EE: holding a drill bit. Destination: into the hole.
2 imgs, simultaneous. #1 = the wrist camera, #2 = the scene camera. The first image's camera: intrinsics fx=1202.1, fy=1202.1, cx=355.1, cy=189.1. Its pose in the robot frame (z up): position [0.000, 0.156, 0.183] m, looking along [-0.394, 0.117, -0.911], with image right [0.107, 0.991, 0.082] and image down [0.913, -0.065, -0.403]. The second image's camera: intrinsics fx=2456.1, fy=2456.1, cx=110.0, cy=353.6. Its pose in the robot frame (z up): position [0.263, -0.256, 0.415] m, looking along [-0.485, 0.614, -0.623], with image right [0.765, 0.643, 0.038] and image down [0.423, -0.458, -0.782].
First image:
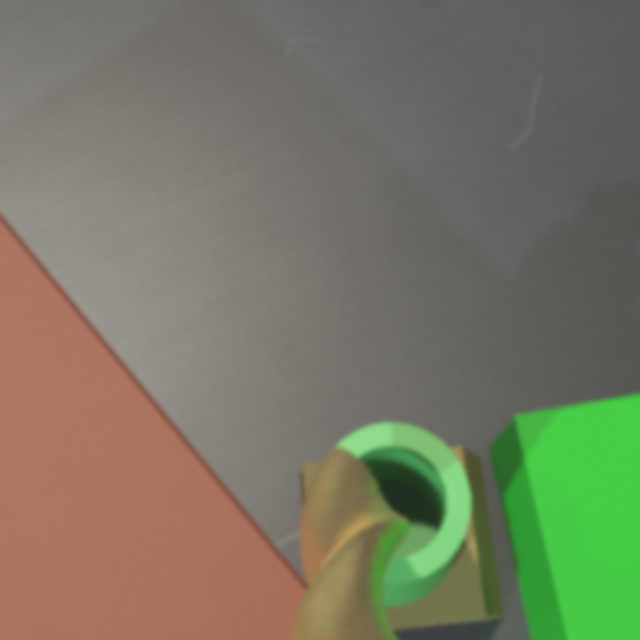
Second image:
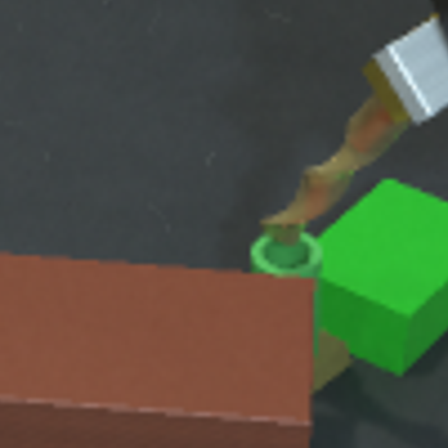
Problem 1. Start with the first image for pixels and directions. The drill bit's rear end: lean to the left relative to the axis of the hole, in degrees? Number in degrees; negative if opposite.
-1

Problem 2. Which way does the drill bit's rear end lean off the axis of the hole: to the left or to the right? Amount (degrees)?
right, 1°

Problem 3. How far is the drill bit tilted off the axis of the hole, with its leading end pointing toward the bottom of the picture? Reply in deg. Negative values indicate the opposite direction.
-31

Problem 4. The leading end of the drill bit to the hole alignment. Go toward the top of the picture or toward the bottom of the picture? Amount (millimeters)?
up, 1 mm
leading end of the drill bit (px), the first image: (355, 492)
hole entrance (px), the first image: (391, 501)
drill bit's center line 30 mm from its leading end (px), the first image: (355, 628)
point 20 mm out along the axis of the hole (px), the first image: (392, 470)
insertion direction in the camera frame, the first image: [0.03, 0.39, 0.92]
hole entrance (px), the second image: (286, 252)
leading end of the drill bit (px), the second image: (278, 232)
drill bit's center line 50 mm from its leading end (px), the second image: (362, 140)
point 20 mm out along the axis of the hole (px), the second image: (288, 192)
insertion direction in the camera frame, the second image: [0.03, 0.73, 0.69]
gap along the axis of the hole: 10 mm
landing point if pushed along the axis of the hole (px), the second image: (277, 260)
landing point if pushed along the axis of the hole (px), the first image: (357, 505)

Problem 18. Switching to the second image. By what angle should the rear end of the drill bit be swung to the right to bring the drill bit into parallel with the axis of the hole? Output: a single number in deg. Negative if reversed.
-23

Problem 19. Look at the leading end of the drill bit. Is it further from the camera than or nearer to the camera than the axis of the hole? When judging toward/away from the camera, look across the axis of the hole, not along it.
nearer

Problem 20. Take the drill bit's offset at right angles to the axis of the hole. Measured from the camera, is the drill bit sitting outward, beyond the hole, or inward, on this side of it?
Inward

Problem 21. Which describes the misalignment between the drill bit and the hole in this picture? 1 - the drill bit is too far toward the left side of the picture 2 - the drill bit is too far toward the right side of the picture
1

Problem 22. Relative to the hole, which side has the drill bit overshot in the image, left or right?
Left
